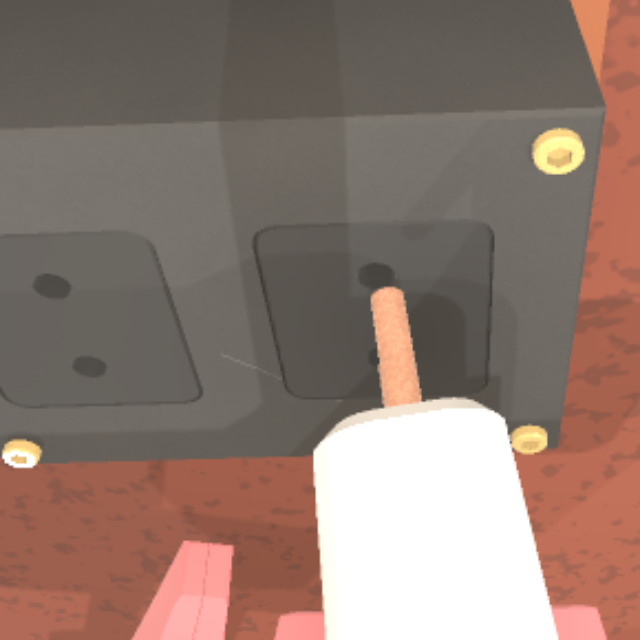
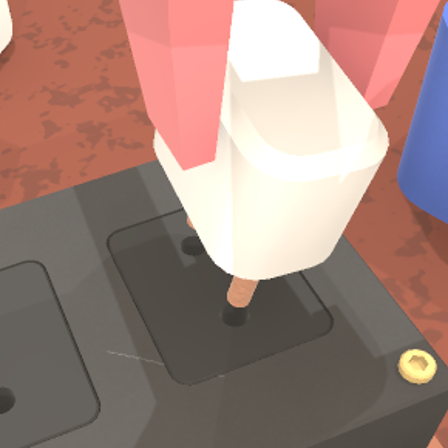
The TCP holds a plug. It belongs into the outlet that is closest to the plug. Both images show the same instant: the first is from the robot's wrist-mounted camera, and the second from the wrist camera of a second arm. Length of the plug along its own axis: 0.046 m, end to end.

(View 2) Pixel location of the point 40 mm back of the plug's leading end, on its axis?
(270,100)
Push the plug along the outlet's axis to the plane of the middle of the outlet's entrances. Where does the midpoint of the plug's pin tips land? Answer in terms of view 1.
(389,311)
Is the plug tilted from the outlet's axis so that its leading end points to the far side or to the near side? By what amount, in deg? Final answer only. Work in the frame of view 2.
Far side, 4°
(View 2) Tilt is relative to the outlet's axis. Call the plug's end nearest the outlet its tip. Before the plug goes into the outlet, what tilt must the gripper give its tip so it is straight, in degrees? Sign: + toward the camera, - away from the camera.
+4°
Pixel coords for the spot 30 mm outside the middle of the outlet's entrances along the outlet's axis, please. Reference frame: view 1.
(376,528)
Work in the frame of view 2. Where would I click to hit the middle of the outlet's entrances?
(213,278)
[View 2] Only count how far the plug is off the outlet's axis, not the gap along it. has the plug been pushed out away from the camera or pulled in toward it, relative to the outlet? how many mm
pushed out away from the camera, 2.2 mm
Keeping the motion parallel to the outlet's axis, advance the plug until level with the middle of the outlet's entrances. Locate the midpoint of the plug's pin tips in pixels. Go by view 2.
(216,270)
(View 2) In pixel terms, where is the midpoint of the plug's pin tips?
(216,259)
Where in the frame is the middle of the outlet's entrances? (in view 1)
(380,319)
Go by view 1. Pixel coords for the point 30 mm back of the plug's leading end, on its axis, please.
(425,560)
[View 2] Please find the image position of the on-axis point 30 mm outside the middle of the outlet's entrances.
(215,163)
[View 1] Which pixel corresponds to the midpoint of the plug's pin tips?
(389,329)
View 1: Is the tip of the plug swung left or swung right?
It's swung left.
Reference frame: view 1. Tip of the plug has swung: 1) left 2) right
1
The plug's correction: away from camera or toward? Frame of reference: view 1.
Away from the camera.
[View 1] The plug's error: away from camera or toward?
Toward the camera.
